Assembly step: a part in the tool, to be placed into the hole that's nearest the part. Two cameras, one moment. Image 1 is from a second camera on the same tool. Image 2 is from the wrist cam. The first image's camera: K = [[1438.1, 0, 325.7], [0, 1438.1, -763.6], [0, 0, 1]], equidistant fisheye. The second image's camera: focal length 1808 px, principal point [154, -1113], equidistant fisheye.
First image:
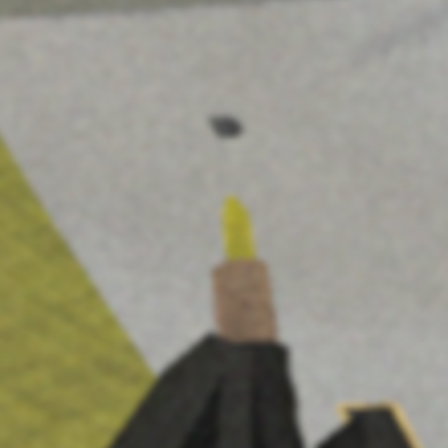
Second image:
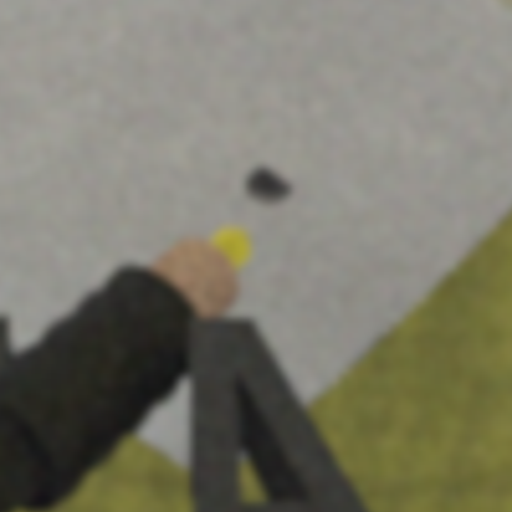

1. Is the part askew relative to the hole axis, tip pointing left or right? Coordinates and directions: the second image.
Right
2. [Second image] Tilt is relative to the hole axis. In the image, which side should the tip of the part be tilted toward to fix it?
Left
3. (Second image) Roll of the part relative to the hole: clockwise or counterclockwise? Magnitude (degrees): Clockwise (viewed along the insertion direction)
Hard to tell from this view: probably between 34 degrees clockwise and 1 degree counterclockwise. I'd look again from closer, or from another side.
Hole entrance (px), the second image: [269, 185]
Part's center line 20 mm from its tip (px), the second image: [149, 326]
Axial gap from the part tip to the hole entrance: 0.98 cm
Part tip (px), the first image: [229, 198]
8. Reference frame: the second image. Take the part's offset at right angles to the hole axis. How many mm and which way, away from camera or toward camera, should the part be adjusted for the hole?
0.9 mm toward the camera.
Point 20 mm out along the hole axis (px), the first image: [194, 268]
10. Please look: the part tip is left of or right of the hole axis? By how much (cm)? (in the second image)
0.19 cm left
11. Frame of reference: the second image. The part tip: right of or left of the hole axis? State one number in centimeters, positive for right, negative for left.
-0.19
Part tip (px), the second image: [243, 235]
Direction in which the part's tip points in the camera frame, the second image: [0.41, 0.27, 0.87]
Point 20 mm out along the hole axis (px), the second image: [261, 279]
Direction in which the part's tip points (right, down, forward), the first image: [-0.15, -0.47, 0.87]
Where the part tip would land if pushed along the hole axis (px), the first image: [242, 131]
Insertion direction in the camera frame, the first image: [0.09, -0.27, 0.96]
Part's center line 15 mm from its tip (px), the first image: [246, 323]
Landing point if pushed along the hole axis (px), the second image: [248, 191]
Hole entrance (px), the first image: [223, 127]
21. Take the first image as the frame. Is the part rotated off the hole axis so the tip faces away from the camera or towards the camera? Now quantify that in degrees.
10 degrees towards
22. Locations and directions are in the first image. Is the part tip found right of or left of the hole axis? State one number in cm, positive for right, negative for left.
0.21
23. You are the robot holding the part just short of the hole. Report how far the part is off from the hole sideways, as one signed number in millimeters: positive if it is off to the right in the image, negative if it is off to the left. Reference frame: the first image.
+2.1 mm
